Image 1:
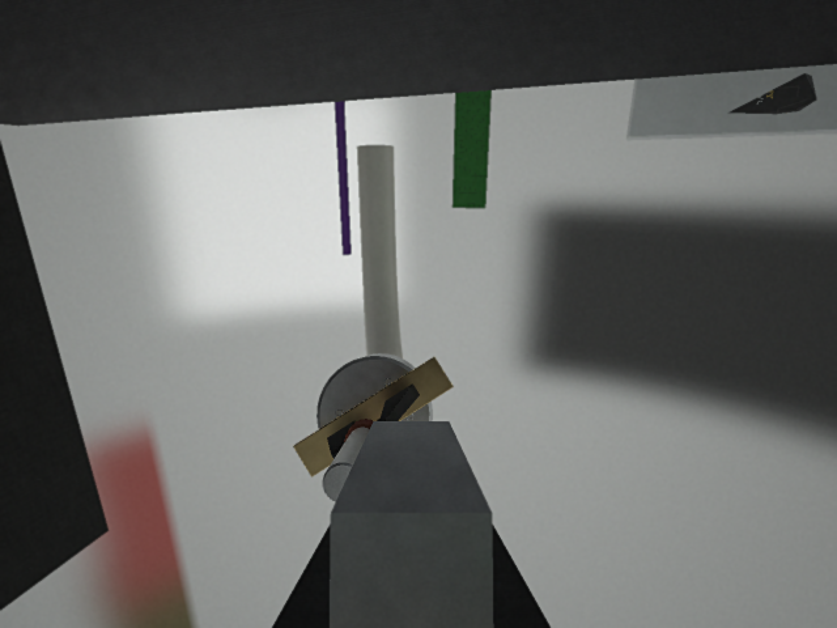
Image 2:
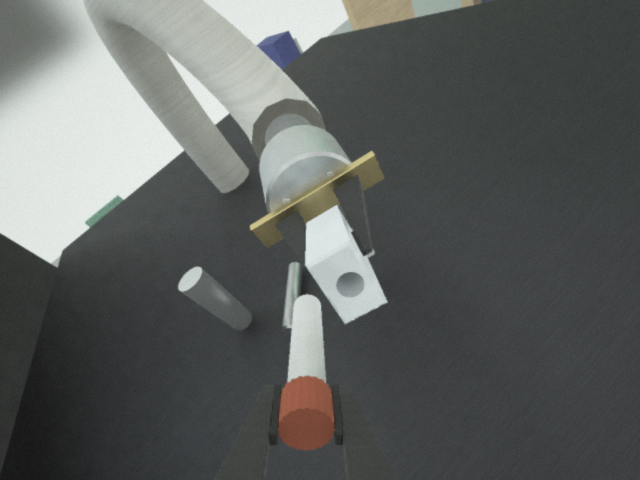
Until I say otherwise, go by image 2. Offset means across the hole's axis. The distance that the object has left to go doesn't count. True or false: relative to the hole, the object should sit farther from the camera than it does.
False

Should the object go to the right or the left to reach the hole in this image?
The right
